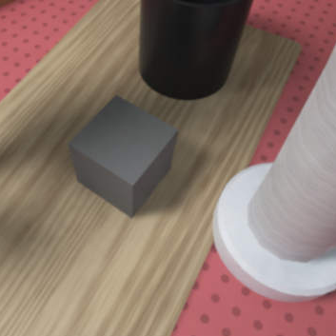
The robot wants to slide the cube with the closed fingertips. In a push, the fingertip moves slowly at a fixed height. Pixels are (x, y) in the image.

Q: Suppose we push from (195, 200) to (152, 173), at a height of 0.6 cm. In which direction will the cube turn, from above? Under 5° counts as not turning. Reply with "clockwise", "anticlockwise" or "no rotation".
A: anticlockwise
